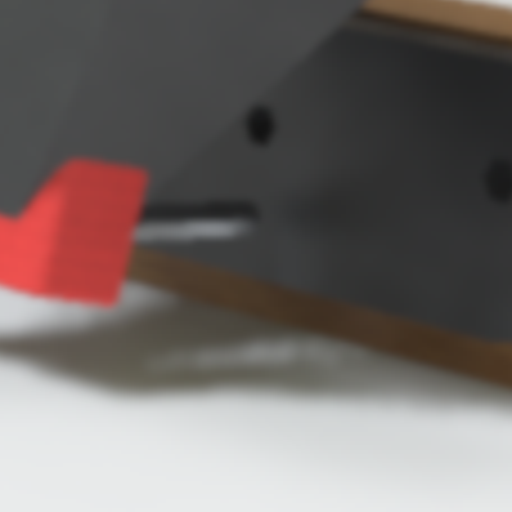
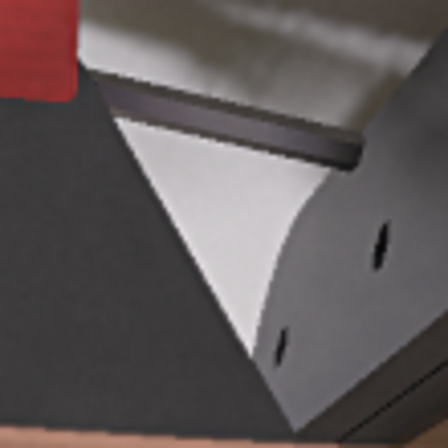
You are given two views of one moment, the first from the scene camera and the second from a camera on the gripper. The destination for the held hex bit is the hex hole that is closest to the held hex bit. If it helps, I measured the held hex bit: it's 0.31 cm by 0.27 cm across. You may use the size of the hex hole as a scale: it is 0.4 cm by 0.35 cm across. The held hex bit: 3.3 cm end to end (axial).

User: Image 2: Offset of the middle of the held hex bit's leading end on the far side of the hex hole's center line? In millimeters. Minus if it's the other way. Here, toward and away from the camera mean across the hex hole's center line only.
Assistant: 4.8
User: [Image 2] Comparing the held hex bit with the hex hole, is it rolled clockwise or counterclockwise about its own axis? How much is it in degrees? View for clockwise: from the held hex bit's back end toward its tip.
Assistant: Unclear from this view: probably between 5° clockwise and 32° counterclockwise. I'd look again from closer, or from another side.
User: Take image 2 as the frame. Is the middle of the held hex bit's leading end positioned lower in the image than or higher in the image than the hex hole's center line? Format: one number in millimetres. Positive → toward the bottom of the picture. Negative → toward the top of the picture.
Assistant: -6.2
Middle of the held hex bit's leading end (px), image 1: (250, 216)
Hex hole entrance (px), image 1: (260, 125)
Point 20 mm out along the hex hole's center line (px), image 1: (73, 129)
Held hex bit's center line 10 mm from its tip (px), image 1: (158, 221)
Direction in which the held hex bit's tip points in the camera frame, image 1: [0.56, -0.02, 0.83]
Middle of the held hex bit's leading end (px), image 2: (358, 153)
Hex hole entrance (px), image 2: (381, 246)
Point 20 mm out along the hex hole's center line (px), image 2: (106, 181)
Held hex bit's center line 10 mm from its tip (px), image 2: (227, 122)
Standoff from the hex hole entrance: 2.1 mm
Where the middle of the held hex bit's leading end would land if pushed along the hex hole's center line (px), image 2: (385, 159)
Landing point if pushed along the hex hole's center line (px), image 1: (268, 215)
